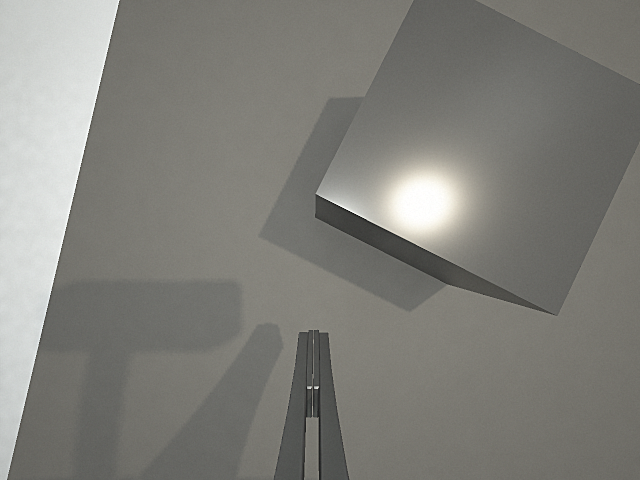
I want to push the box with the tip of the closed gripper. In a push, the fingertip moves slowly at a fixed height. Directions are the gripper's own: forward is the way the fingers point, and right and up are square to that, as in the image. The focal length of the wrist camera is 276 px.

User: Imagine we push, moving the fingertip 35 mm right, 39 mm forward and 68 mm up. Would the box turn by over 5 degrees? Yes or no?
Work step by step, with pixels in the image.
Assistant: The push goes from (313, 344) to (409, 133).
In the image, it goes mostly up.
The center of mass is at (440, 173). Projected to the push's height, it's at (462, 160).
The push's line passes left of the center of mass.
Pushing up, left of the center of mass, turns it clockwise.
Answer: Yes

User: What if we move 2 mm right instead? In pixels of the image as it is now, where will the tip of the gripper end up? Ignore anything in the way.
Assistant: (318, 344)

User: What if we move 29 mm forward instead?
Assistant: (314, 292)

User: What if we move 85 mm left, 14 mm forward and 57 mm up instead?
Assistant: (39, 173)

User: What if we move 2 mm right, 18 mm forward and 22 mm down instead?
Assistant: (316, 347)
